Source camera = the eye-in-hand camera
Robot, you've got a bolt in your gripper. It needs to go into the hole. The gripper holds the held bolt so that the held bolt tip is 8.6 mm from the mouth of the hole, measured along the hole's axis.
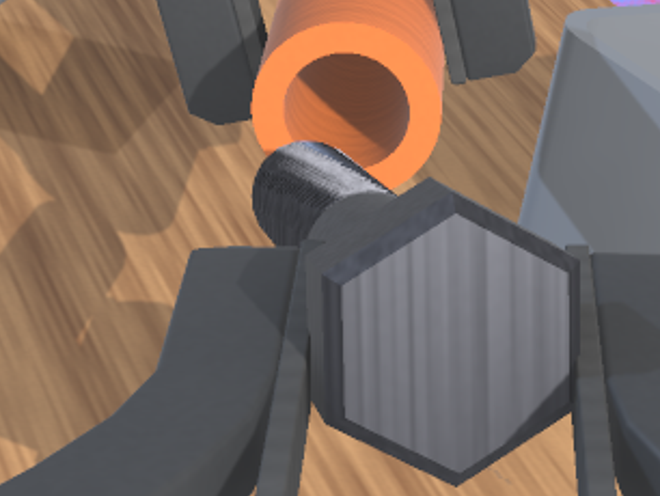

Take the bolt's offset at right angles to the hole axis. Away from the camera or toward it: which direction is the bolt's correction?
Toward the camera.
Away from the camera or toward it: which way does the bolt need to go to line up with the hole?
toward
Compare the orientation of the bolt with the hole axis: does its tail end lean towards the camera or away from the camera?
Towards
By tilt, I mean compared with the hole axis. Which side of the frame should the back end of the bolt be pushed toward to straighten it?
Left
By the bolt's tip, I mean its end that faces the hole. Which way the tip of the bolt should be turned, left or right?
It should be turned to the right.
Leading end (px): (305,194)
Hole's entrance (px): (346,112)
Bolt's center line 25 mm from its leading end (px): (351,240)
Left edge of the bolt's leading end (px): (252,186)
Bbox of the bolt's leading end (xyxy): [251, 140, 359, 247]
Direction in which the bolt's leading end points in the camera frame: [-0.26, -0.18, 0.95]
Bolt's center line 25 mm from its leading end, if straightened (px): (280,326)
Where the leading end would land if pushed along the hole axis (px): (312,156)
